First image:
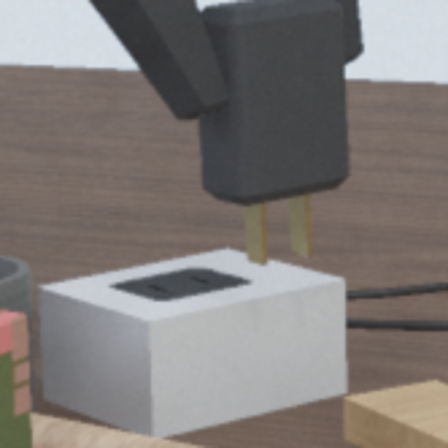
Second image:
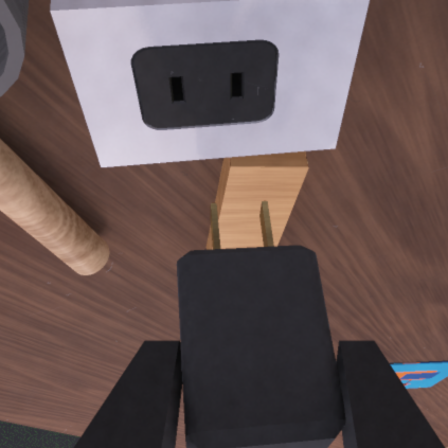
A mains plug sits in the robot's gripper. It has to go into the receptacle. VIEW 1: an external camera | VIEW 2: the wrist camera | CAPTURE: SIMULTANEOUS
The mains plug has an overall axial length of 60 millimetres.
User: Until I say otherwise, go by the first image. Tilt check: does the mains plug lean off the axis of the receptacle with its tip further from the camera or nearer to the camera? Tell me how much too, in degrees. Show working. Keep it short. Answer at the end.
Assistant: If it were straight, the mains plug would be seen about 77° from end-on
It's seen about 77° from end-on
Its tail end leans 77 - 77 = 0°
So: 0 degrees
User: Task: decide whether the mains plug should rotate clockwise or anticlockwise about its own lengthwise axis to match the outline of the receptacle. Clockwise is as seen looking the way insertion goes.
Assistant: anticlockwise
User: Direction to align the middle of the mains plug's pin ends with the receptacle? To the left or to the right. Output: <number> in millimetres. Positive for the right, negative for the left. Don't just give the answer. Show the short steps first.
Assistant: Tip at (280, 259), receptacle at (180, 283)
Gap along the axis ≈ 10.4 mm
Pushed straight in, it lands at (281, 303)
Its miss has a component of 100.2 px to the right
Scale that way ≈ 4.25 px/mm
Offset = 100.2 / 4.25 = 23.6 mm
So: -23.6
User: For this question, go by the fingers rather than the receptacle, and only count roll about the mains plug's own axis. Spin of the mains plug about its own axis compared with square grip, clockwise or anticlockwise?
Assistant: clockwise
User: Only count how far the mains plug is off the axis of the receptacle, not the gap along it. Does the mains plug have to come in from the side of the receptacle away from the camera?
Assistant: No
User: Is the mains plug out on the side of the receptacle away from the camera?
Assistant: No
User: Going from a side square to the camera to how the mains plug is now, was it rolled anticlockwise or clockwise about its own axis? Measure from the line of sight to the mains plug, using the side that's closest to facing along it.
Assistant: anticlockwise
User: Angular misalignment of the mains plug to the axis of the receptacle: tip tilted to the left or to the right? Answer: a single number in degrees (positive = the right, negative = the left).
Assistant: 2
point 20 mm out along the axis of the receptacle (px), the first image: (177, 202)
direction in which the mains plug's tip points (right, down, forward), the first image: [0.08, 0.98, 0.19]
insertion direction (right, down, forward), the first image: [0.05, 0.98, 0.20]
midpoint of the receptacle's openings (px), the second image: (207, 88)
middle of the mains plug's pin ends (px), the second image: (238, 208)
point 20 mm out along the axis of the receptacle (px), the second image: (216, 163)
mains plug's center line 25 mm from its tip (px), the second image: (248, 296)
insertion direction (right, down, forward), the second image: [-0.13, -0.88, 0.46]
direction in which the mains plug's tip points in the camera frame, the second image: [-0.11, -0.87, 0.48]
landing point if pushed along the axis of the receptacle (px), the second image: (233, 175)
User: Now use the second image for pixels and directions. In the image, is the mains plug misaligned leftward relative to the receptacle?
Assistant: No
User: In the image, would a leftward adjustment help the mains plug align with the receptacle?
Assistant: Yes
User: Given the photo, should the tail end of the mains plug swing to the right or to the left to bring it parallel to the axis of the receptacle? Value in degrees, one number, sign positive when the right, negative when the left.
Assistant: 1
